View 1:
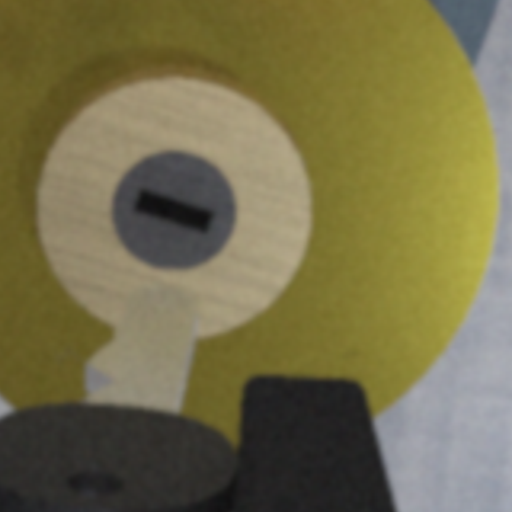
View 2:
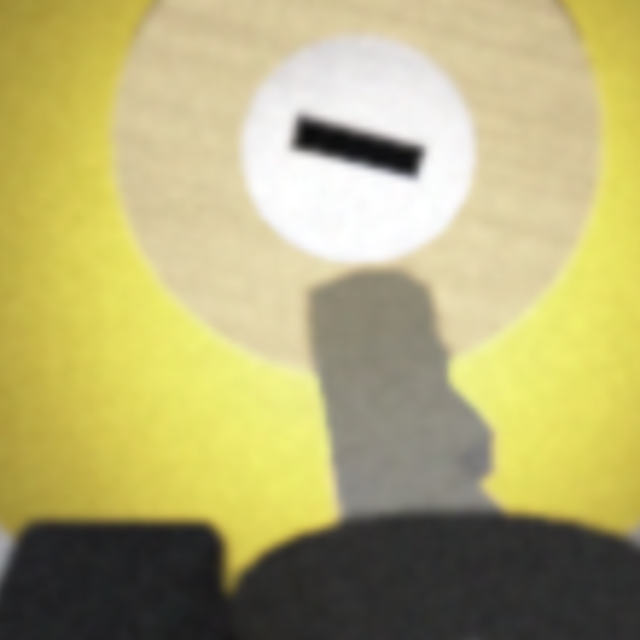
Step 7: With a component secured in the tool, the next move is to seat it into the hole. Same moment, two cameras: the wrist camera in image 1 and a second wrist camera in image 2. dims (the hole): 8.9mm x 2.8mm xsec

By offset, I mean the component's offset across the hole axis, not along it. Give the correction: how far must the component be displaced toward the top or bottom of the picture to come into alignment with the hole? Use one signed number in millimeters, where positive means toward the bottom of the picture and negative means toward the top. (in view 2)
-1 mm
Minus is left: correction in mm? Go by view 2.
-1 mm
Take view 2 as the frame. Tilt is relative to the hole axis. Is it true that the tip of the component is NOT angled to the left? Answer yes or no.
no
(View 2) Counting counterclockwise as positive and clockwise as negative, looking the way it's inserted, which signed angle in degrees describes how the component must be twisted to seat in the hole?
-15°
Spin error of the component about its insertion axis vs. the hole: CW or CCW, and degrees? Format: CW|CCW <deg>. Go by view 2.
CCW 15
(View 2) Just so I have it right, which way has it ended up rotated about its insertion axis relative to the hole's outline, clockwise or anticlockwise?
Anticlockwise
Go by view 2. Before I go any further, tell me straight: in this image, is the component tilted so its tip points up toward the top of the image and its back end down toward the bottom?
Yes
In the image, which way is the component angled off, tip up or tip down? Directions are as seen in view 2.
Tip up
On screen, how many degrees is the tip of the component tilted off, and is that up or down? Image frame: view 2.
4°, up
